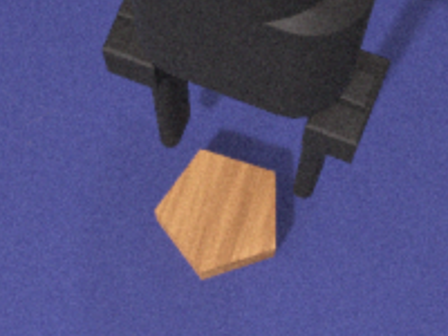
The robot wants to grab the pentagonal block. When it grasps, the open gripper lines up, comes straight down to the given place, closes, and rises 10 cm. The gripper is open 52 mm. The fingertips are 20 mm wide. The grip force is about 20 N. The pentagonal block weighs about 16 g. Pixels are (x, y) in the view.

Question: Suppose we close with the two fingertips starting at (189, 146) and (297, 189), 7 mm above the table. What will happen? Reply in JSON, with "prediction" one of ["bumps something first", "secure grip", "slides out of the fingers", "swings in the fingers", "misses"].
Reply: {"prediction": "secure grip"}
